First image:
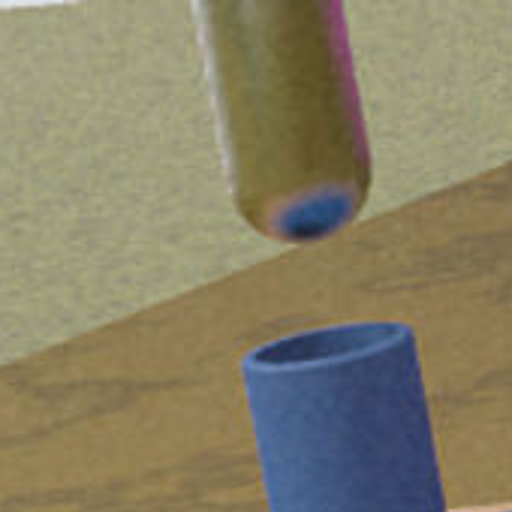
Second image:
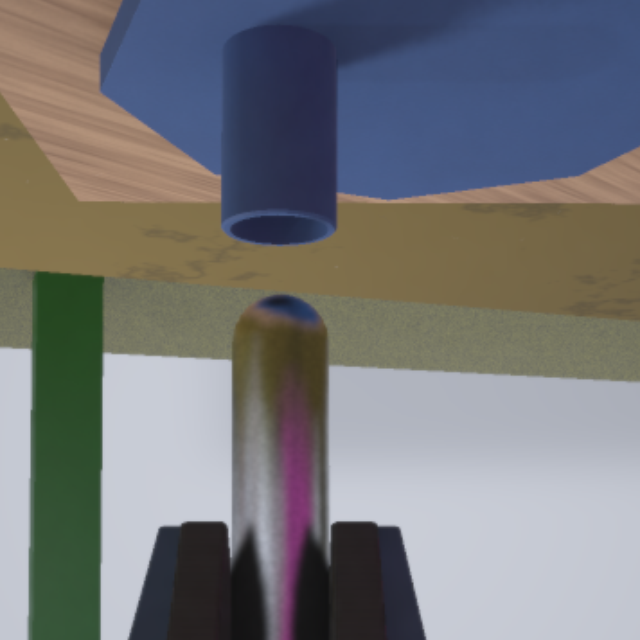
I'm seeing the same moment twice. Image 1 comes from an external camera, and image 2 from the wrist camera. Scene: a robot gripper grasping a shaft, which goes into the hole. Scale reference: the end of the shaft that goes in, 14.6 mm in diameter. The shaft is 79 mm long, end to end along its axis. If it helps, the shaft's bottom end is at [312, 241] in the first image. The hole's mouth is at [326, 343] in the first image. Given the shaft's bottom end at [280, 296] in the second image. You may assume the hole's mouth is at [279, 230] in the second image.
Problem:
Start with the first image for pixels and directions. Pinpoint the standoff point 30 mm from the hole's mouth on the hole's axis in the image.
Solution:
[270, 48]
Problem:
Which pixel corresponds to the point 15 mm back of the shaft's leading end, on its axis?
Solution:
[284, 93]
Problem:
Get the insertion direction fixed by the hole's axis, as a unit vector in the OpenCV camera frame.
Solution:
[0.19, 0.94, 0.29]
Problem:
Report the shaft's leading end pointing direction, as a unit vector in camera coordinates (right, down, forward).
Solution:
[0.19, 0.94, 0.29]
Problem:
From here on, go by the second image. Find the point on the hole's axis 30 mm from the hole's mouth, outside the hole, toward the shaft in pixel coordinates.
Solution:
[278, 427]
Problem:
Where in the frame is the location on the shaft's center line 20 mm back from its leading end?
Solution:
[280, 428]
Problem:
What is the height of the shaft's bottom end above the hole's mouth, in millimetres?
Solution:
10.3
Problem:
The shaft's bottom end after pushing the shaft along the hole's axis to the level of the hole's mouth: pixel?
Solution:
[280, 229]
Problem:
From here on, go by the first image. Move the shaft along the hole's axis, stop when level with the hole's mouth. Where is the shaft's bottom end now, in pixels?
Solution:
[331, 341]
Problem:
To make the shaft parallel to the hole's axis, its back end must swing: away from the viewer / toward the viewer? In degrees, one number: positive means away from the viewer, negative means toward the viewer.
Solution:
0
